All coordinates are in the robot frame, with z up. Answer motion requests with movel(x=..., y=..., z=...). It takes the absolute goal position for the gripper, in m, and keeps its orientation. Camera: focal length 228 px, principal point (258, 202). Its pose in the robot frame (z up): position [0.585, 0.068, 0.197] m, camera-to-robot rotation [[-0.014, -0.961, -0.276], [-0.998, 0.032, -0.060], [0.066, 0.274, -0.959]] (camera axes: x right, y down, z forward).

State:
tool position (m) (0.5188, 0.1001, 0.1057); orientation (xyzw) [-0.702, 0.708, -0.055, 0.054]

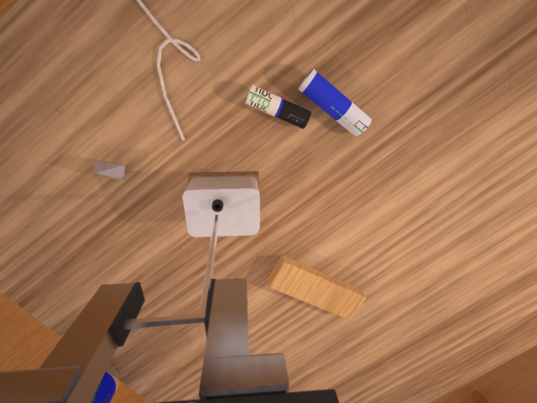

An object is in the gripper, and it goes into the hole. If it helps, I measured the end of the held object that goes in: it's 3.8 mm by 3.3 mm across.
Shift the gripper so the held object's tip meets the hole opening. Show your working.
Now at (0.5188, 0.1001, 0.1057)
Move by (0.0069, -0.0006, -0.0014)
x: 0.5188 + 0.0069 = 0.5257
y: 0.1001 - 0.0006 = 0.0995
z: 0.1057 - 0.0014 = 0.1043
=> movel(x=0.5257, y=0.0995, z=0.1043)
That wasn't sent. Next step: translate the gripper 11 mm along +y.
movel(x=0.5188, y=0.1111, z=0.1057)
